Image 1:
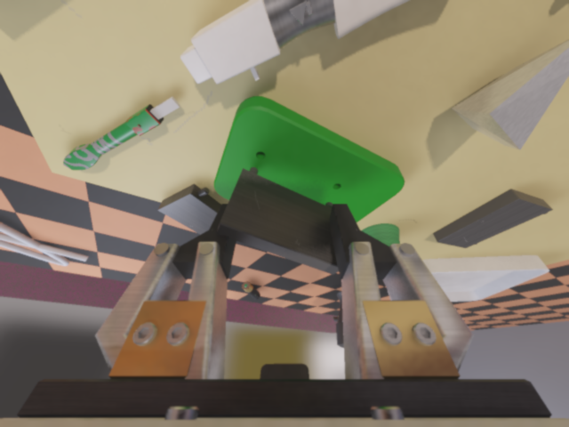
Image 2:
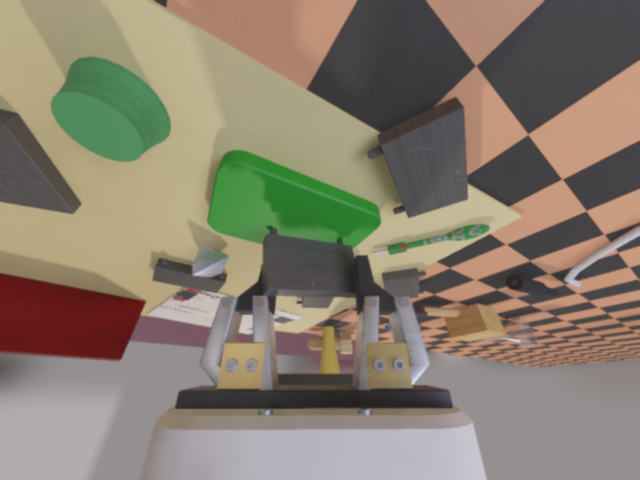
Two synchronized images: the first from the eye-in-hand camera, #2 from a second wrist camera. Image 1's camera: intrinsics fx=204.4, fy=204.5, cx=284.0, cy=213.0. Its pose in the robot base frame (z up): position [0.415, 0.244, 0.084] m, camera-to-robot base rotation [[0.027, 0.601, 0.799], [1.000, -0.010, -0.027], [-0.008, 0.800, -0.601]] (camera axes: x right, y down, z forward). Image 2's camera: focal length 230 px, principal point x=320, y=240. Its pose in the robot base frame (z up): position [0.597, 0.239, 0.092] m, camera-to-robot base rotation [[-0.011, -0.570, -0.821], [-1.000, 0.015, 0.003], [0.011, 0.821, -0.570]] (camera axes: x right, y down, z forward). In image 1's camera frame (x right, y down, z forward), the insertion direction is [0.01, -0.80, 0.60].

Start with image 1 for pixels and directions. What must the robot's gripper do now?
Swing the grasped part's tail end 7° to the right and 3° away from the viewer, pivoting on its leading end. Shift the grasped part 4.3 mm to the right and 7.0 mm toward the viewer. Then slide it straight in.

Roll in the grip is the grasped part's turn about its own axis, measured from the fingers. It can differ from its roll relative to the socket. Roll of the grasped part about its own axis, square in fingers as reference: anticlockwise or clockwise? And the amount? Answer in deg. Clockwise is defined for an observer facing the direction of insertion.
Clockwise, 25°
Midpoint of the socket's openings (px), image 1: x=301, y=172
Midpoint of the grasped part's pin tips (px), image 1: x=293, y=187
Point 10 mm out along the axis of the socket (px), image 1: x=302, y=187
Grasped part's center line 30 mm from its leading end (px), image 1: x=285, y=238
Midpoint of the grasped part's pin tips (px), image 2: x=308, y=234
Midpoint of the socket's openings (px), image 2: x=303, y=237
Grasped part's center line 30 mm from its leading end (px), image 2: x=315, y=282
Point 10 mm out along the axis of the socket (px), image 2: x=302, y=250
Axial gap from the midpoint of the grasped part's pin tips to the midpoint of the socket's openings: 3.2 mm
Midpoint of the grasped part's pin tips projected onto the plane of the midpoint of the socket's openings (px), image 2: x=308, y=230
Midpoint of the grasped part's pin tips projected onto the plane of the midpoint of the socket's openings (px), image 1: x=293, y=183

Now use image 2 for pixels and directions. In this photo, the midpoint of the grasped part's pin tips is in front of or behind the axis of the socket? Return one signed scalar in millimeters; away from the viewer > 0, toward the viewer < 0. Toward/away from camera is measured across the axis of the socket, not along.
-7.5

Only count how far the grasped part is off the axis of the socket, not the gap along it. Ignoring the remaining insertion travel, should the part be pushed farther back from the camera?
Yes.
